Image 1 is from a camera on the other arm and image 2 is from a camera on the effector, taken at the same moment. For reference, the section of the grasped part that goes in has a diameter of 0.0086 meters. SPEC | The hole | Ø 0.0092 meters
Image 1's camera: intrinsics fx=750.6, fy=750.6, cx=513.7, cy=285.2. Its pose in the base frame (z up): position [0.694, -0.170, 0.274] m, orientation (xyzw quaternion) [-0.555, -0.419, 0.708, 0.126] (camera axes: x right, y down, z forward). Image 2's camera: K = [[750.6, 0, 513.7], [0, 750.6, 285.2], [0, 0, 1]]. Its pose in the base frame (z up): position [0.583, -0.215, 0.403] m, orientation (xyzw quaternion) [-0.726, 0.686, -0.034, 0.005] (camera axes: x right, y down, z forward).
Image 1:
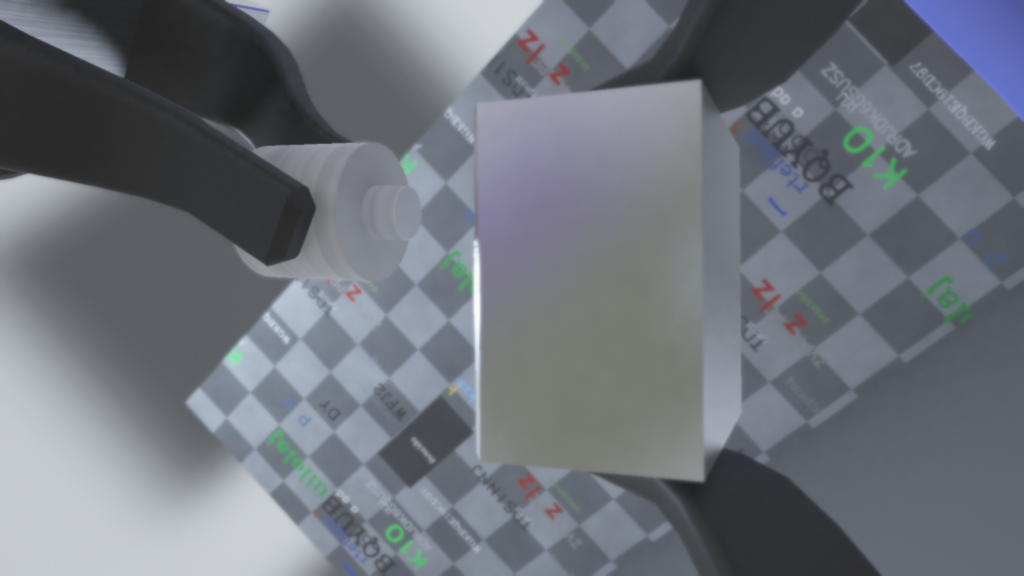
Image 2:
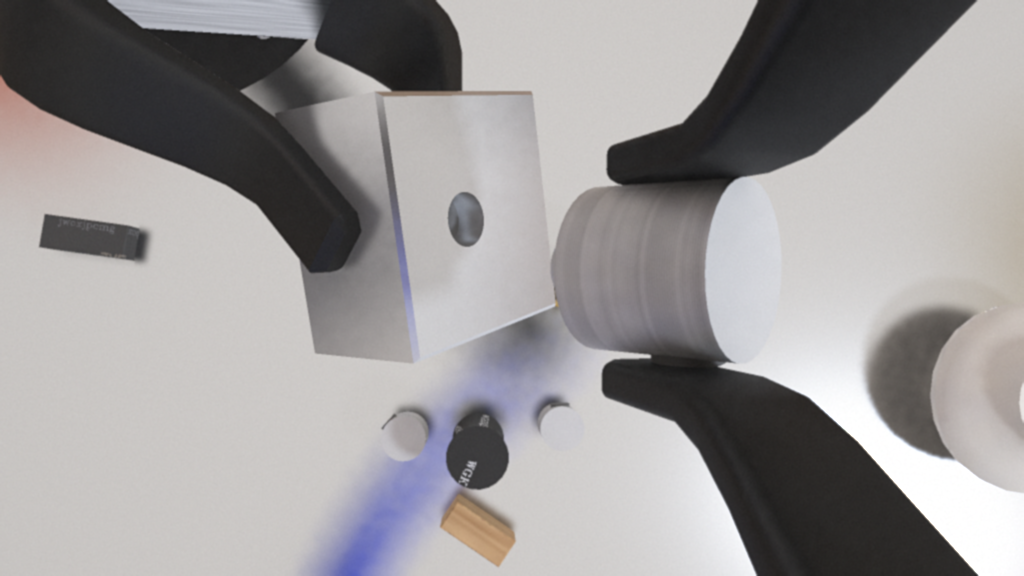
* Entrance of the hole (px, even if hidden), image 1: (536, 252)
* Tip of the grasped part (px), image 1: (408, 212)
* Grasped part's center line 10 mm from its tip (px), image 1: (354, 212)
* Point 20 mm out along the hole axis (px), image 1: (407, 255)
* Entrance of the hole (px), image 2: (466, 219)
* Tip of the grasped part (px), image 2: (567, 267)
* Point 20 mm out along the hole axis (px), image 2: (567, 213)
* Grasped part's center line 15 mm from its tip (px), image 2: (662, 269)
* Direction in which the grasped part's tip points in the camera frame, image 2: [-0.77, -0.03, 0.64]
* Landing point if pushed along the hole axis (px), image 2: (443, 268)
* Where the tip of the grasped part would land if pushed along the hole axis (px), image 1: (552, 205)

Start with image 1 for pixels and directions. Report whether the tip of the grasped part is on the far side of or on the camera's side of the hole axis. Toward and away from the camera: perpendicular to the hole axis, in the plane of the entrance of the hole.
Far side

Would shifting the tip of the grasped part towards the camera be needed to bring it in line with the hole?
Yes

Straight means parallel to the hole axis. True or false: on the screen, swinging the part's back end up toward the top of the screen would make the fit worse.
True

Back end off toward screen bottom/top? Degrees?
Toward screen top, 3°

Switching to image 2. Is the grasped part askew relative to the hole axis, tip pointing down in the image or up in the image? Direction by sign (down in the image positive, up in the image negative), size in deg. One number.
-1
